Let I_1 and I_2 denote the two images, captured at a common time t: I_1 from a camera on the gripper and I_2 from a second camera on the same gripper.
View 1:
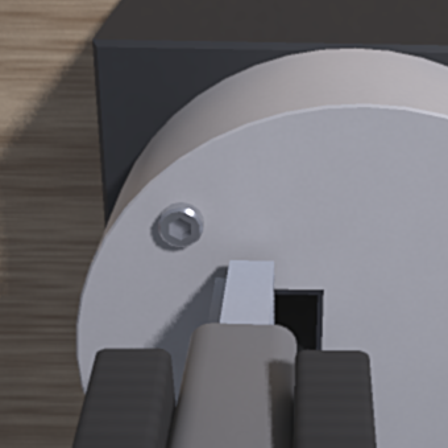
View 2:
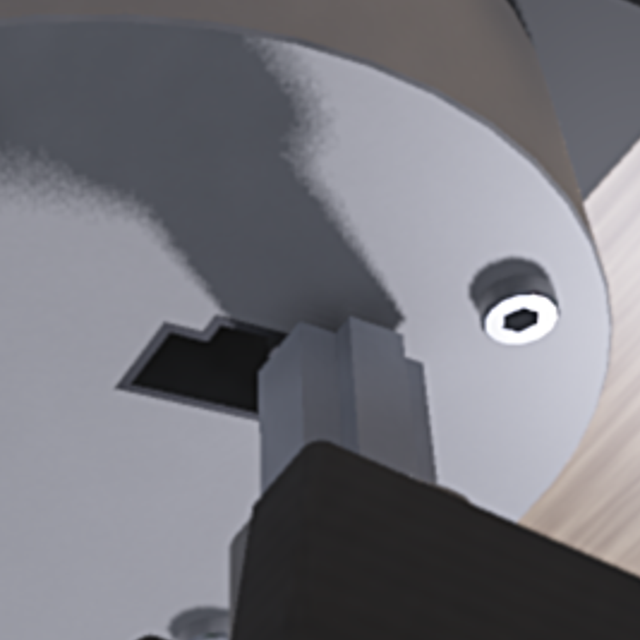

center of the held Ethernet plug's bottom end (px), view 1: [252, 290]
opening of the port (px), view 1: [294, 326]
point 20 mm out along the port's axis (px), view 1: [293, 423]
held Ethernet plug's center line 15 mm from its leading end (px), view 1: [243, 365]
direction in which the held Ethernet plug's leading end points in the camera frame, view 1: [0.01, -0.40, 0.92]
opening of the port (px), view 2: [217, 374]
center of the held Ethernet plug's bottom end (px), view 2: [341, 365]
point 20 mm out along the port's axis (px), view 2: [228, 602]
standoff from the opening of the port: 2 mm
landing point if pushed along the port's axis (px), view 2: [339, 348]
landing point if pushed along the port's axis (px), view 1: [253, 284]
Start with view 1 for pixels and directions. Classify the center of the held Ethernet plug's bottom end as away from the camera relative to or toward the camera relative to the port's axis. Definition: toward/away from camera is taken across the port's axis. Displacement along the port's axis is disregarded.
toward
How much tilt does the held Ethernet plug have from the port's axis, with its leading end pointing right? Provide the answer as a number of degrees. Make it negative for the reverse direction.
+1
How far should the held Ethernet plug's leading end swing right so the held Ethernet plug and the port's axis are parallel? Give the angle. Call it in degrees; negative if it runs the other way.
-1
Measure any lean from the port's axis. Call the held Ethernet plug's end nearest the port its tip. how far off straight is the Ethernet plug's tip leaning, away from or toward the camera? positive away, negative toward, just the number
-4°
